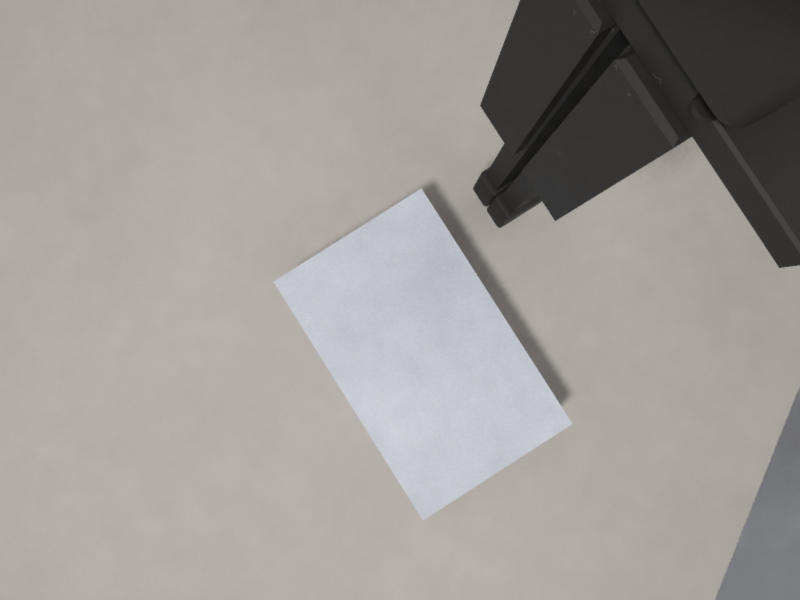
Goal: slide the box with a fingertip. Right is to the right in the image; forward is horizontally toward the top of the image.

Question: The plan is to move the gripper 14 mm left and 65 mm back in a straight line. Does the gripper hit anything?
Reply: Yes.
